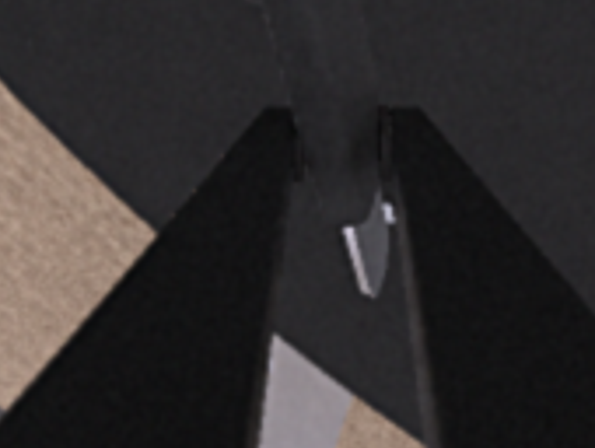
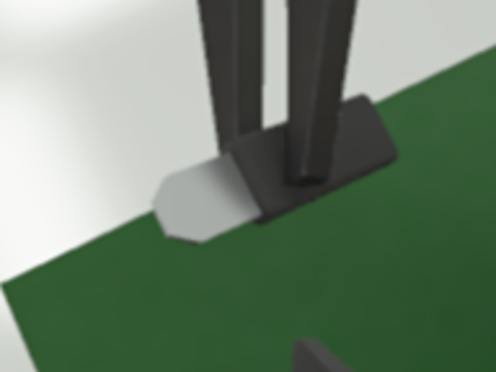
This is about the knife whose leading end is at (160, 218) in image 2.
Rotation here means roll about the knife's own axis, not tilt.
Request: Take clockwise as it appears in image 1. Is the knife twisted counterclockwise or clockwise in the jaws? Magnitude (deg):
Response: 16 degrees clockwise

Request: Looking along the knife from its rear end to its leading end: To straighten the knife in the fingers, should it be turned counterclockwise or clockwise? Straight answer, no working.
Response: counterclockwise

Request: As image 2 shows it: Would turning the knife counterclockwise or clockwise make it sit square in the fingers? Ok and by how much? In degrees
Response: 16 degrees clockwise
